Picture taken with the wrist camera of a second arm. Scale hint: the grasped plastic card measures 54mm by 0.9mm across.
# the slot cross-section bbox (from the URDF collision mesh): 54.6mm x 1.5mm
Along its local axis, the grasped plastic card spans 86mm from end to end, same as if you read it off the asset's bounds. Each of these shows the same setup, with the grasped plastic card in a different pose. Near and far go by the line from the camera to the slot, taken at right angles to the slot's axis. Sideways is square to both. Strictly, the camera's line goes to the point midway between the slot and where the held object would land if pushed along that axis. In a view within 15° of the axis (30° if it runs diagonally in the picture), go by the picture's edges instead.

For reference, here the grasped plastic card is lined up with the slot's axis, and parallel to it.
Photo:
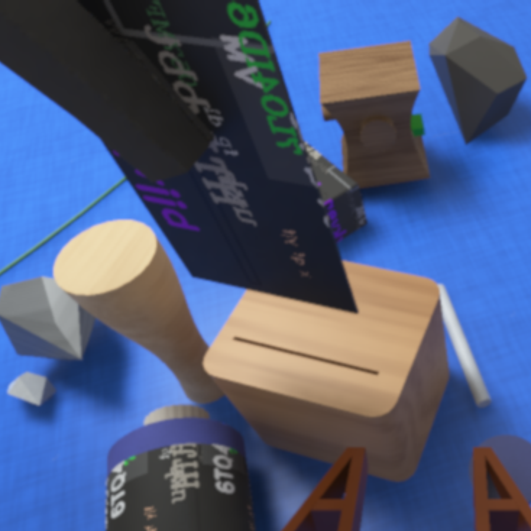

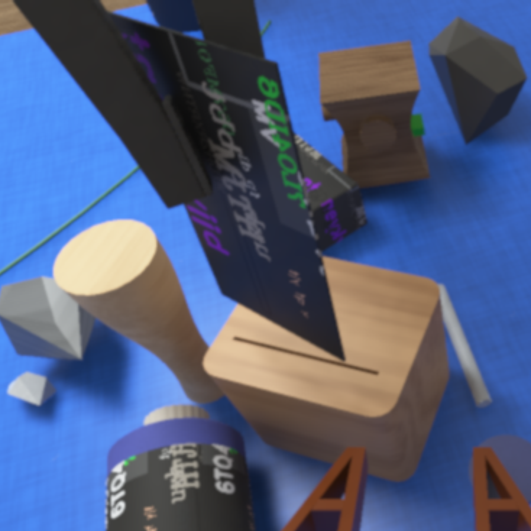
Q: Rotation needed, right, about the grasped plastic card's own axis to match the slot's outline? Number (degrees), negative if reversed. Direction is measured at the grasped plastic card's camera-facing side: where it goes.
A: 16
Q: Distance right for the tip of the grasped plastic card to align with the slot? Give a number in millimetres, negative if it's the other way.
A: 2
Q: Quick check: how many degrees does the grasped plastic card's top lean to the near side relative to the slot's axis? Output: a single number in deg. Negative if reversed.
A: -6
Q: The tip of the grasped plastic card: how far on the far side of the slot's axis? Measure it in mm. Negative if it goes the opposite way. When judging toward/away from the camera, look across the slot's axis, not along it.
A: 3
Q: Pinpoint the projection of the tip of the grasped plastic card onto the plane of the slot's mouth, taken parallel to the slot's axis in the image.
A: (294, 352)
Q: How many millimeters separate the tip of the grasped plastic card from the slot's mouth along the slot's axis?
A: 16 mm

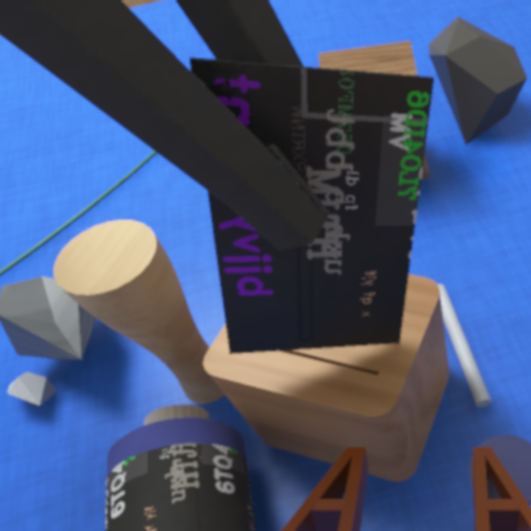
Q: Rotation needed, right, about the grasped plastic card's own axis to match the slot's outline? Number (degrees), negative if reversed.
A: -32
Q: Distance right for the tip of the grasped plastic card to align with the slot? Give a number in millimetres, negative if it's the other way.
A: -5
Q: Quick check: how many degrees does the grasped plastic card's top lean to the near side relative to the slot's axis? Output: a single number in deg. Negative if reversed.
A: -7
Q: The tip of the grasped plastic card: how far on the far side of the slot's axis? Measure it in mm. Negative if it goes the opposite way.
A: -5
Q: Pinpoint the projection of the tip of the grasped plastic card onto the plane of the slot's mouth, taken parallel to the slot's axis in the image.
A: (323, 360)
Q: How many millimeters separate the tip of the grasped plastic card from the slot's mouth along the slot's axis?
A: 7 mm

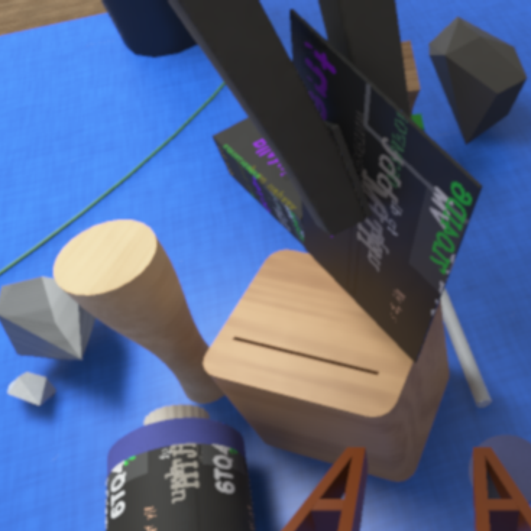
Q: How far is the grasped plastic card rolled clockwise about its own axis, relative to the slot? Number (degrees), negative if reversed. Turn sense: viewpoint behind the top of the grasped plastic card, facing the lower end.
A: 27
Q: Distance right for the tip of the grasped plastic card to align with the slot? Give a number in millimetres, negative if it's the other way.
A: -23
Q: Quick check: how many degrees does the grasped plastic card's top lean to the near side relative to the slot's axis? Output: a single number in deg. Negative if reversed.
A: 14
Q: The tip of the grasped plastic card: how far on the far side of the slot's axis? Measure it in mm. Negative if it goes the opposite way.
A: 1
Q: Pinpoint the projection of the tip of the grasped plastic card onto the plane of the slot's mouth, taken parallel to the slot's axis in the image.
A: (367, 329)
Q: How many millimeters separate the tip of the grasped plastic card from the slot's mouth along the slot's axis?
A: 14 mm

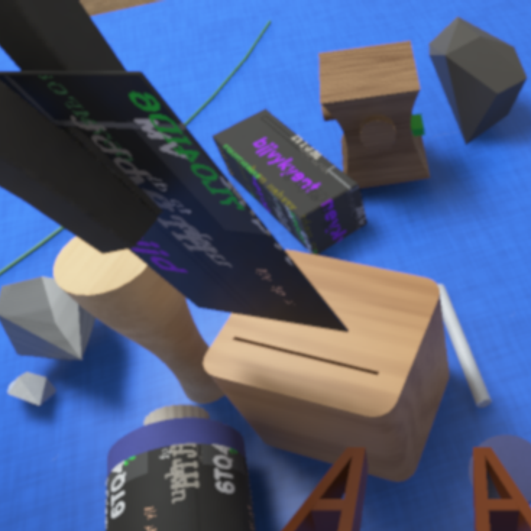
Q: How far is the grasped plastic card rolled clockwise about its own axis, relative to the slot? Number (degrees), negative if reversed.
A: 0
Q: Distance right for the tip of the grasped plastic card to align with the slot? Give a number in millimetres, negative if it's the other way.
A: 4
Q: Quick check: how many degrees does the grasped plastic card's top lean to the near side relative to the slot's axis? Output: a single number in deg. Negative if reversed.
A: 0
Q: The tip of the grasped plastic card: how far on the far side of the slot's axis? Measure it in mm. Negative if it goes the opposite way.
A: 0
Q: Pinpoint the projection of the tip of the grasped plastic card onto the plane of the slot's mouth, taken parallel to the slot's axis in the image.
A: (293, 360)
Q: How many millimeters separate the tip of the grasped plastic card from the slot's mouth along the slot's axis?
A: 24 mm
